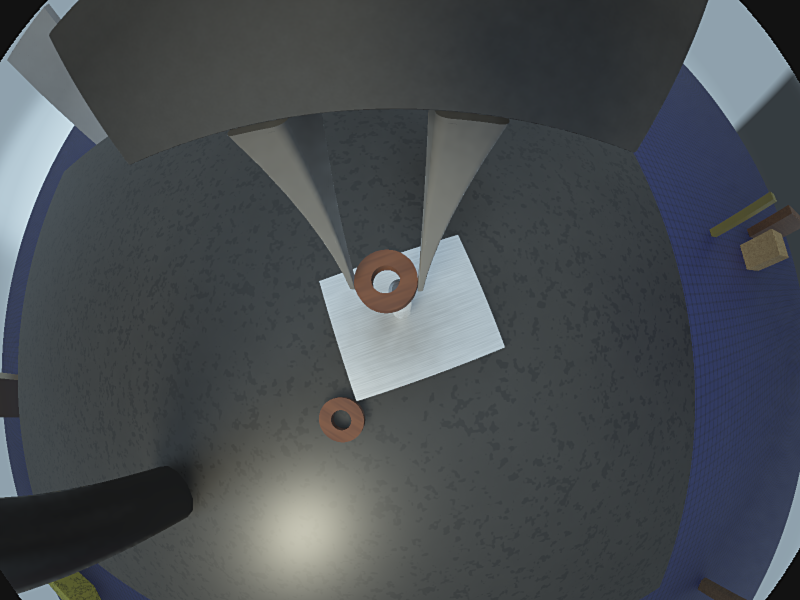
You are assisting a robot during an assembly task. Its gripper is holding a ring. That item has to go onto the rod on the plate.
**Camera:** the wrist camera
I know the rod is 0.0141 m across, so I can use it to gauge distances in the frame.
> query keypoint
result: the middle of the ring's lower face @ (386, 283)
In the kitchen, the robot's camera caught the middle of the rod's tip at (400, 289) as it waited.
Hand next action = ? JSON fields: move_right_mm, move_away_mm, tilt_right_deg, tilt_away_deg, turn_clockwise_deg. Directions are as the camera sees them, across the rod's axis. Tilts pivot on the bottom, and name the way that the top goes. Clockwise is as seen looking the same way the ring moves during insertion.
{"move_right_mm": 7.3, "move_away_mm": -3.5, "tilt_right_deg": 2, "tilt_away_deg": 0, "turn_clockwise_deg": 0}
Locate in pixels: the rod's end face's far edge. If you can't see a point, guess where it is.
(399, 281)
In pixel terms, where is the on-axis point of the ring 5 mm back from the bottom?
(386, 280)
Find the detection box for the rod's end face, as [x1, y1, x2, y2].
[391, 280, 409, 297]
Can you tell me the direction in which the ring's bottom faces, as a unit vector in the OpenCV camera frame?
[0.07, 0.18, 0.98]
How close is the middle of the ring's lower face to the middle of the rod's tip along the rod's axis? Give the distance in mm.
3 mm
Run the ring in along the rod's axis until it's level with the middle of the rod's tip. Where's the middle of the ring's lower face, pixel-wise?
(387, 285)
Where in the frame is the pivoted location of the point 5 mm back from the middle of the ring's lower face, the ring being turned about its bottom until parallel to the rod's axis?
(386, 280)
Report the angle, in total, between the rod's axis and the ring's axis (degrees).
2
